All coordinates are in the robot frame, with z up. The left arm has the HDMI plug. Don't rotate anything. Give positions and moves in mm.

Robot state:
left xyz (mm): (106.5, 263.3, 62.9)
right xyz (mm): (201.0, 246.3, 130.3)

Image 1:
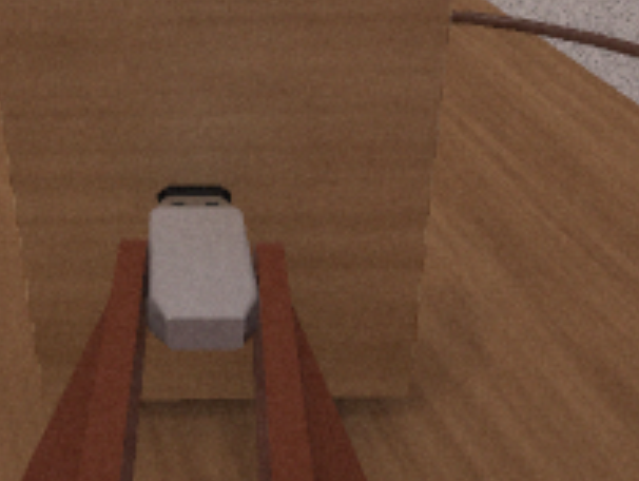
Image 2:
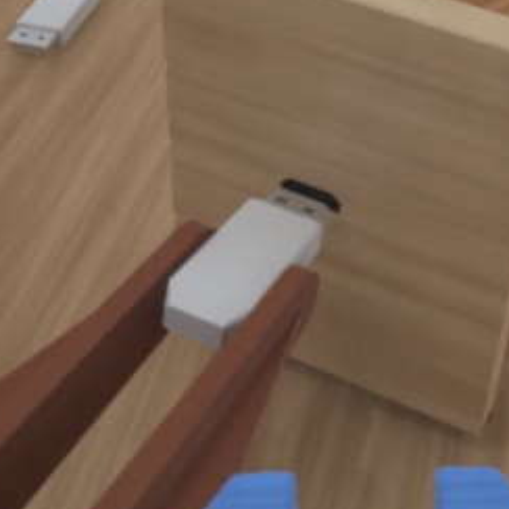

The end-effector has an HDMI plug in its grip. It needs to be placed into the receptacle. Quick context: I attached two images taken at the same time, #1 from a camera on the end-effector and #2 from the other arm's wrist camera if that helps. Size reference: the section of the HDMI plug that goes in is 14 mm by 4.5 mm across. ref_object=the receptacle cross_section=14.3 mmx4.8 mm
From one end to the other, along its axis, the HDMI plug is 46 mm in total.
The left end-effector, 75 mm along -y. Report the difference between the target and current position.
(0.0, -75.0, 0.0)
